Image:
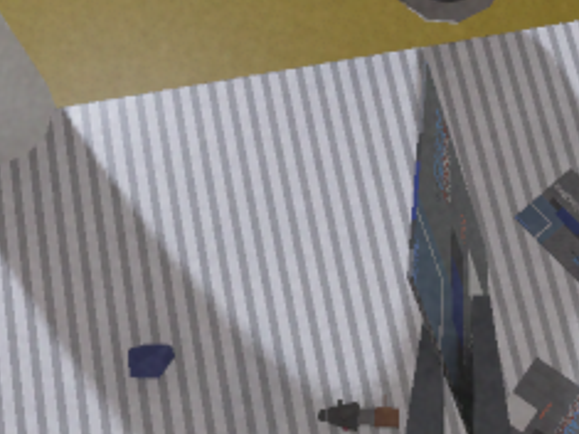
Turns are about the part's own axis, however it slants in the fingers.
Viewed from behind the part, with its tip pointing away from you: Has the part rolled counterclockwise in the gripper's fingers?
yes
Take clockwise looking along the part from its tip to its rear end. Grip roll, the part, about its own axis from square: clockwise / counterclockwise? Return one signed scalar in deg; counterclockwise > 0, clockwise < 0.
-16
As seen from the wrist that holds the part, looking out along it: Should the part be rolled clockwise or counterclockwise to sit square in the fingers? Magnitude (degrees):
16° clockwise
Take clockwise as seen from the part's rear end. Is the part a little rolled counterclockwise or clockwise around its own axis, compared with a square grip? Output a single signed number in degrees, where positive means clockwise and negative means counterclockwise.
-16
